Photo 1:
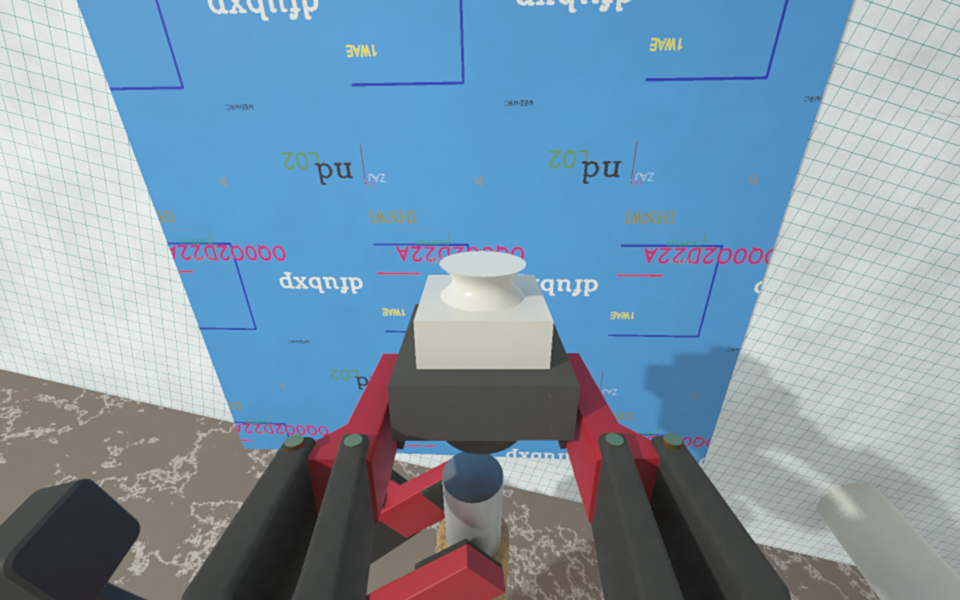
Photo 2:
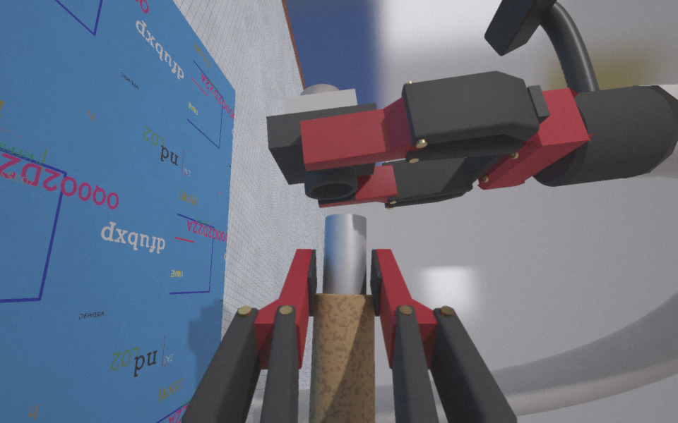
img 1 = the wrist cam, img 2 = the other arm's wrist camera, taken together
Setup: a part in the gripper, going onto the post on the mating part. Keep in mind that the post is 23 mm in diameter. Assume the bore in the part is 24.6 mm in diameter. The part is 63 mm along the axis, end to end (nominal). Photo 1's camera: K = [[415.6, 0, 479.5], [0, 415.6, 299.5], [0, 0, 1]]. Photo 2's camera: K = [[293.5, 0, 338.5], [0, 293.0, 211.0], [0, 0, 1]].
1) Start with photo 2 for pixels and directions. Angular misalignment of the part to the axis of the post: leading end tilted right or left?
Right
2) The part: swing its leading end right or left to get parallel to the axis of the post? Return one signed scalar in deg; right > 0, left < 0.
-8.3
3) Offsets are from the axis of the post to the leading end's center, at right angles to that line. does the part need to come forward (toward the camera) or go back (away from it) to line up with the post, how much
forward, 3.5 mm
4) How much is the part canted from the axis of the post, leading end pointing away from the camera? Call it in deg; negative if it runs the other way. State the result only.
-0.7
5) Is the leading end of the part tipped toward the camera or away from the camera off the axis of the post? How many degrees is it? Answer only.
Toward, 0.7 deg
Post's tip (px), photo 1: (473, 474)
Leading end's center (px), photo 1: (481, 425)
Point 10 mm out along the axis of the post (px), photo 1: (472, 457)
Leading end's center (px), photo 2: (331, 191)
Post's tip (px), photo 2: (345, 219)
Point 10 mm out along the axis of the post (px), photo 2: (346, 201)
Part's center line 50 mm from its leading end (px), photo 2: (322, 116)
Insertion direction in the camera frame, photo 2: [-0.03, 0.97, -0.26]
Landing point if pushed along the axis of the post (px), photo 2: (330, 220)
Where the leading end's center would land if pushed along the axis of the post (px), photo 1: (481, 456)
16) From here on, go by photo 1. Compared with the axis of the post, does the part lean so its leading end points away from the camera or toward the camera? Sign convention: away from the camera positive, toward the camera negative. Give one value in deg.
-8.3
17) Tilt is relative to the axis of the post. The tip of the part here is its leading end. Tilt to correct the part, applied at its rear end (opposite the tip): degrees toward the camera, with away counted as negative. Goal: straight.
8.3°
